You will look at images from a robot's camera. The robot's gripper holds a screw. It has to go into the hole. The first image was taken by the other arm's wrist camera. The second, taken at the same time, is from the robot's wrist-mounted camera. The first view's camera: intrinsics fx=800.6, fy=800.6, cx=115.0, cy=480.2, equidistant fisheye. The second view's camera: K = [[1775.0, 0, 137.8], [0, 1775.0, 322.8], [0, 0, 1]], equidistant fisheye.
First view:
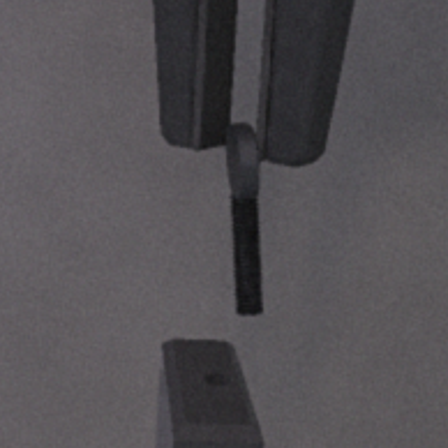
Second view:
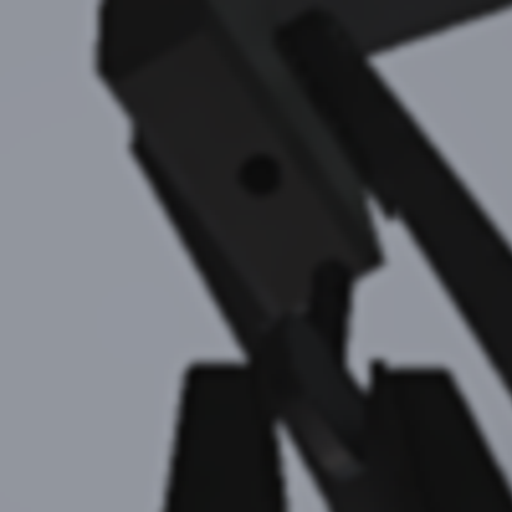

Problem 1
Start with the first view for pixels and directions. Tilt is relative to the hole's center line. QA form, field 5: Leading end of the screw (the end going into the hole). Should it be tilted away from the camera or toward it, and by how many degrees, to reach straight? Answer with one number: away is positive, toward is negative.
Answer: 4°

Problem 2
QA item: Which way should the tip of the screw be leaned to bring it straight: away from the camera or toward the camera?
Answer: The tip should be leaned 4° away from the camera.

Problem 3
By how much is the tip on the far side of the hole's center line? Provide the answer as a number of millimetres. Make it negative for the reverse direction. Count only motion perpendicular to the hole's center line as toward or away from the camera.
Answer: -7

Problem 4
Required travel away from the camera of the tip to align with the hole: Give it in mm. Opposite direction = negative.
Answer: 7

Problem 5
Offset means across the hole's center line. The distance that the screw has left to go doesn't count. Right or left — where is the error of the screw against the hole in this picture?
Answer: Right

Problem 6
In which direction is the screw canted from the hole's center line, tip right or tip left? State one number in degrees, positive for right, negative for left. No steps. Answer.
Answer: 8
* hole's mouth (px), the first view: (217, 379)
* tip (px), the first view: (249, 312)
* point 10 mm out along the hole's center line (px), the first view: (221, 331)
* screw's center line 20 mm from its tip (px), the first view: (244, 198)
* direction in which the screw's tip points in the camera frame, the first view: [0.09, 0.87, 0.48]
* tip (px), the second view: (333, 278)
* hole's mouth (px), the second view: (260, 175)
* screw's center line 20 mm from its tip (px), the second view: (322, 364)
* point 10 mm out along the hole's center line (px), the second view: (266, 210)
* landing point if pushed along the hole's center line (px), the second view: (319, 213)
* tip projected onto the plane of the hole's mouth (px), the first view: (239, 399)

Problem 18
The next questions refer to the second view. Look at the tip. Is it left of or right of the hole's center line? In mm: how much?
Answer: 6 mm right
